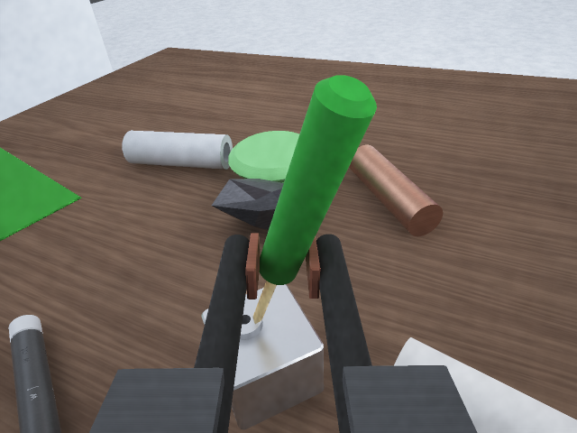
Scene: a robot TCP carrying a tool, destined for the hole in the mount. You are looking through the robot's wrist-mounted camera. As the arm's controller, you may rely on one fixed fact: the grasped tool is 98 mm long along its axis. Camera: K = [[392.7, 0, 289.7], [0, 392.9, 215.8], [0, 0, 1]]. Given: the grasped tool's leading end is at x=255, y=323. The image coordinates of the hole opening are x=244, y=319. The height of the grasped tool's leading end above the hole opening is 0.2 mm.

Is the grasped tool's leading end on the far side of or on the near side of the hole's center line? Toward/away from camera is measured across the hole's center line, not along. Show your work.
Leading end at x=255, y=323, hole at x=244, y=319
Gap along the axis ≈ 0.2 mm
Pushed straight in, it lands at x=255, y=323
Its miss has a component of 6.6 px to the near side
Scale that way ≈ 2.23 px/mm
Offset = 6.6 / 2.23 = 3.0 mm
Answer: near side

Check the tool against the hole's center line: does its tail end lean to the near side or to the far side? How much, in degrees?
near side, 16°
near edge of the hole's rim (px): x=245, y=324
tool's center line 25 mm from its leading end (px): x=268, y=290
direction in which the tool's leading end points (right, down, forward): [-0.23, 0.62, 0.75]
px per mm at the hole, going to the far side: 2.2
